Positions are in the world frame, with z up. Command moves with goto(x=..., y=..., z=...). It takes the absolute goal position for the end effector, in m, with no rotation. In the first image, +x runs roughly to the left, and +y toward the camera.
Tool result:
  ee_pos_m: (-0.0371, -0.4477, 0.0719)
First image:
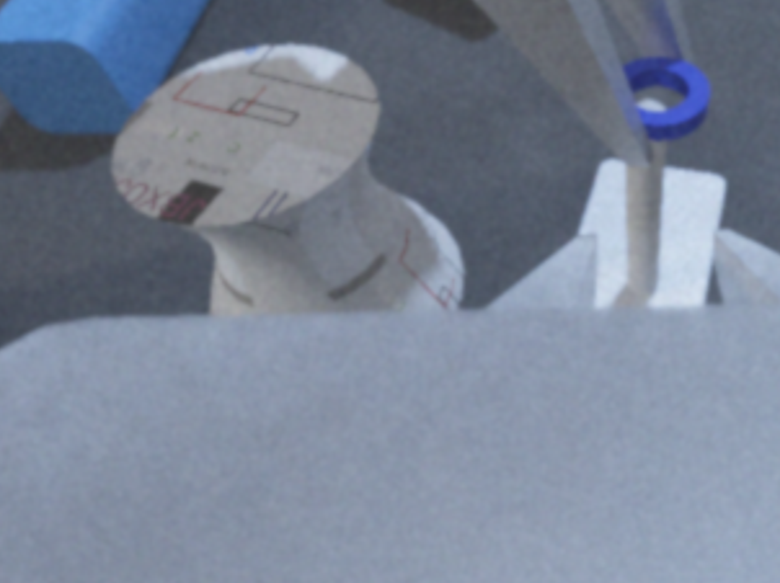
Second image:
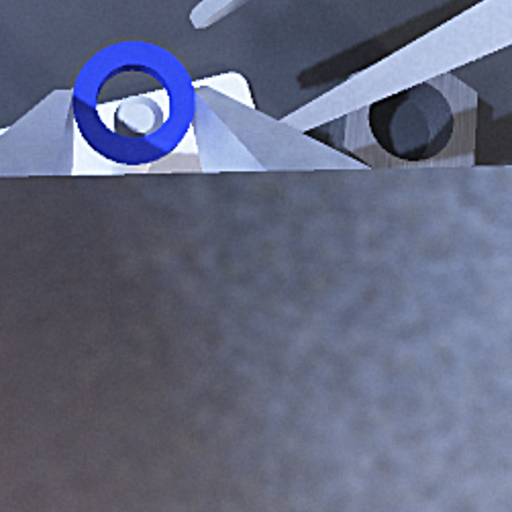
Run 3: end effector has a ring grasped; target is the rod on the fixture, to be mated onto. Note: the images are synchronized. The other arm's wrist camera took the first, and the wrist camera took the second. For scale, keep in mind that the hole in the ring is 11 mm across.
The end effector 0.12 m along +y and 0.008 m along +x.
goto(x=-0.0291, y=-0.3277, z=0.0719)
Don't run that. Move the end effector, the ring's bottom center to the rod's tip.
goto(x=-0.0350, y=-0.4478, z=0.0718)
